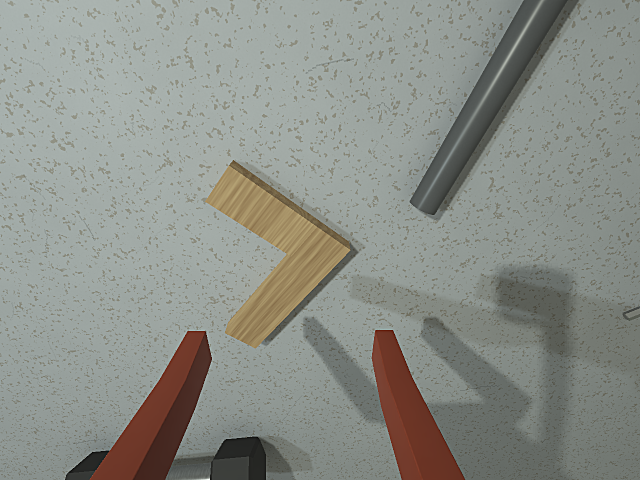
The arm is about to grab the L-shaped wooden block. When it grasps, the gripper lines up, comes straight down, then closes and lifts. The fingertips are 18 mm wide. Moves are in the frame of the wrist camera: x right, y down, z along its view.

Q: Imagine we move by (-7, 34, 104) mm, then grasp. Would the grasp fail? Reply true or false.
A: true
